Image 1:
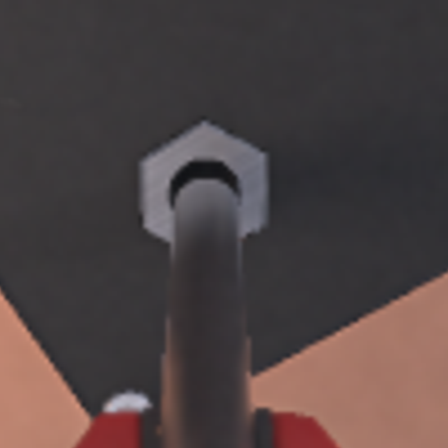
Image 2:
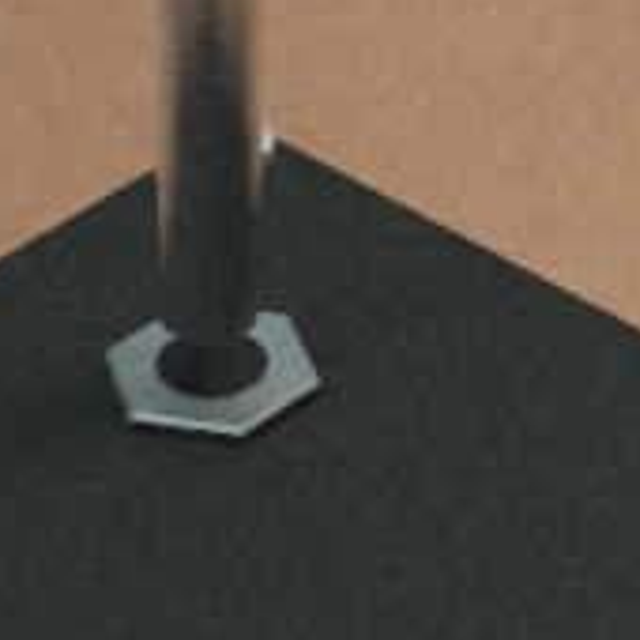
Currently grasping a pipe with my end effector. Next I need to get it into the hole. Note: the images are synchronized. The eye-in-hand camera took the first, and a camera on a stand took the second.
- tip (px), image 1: x=205, y=211
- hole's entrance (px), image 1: x=204, y=194
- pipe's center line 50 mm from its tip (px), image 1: x=206, y=396
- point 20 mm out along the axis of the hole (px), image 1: x=212, y=259
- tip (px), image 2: x=207, y=311
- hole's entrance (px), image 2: x=211, y=362
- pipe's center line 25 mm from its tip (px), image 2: x=210, y=30
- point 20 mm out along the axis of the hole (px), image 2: x=200, y=140
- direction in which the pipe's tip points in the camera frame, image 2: [0.02, 0.80, 0.60]
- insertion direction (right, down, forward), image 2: [0.07, 0.82, 0.57]
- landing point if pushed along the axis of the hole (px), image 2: x=210, y=359
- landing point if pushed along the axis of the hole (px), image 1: x=204, y=197
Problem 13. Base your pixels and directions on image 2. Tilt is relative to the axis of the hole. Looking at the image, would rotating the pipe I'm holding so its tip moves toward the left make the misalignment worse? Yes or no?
Yes
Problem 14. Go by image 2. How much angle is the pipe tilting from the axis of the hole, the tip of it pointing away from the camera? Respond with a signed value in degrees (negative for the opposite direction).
2
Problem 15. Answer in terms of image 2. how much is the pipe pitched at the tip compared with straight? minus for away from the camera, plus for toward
-2°
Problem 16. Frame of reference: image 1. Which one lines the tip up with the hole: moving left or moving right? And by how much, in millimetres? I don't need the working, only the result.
0 mm
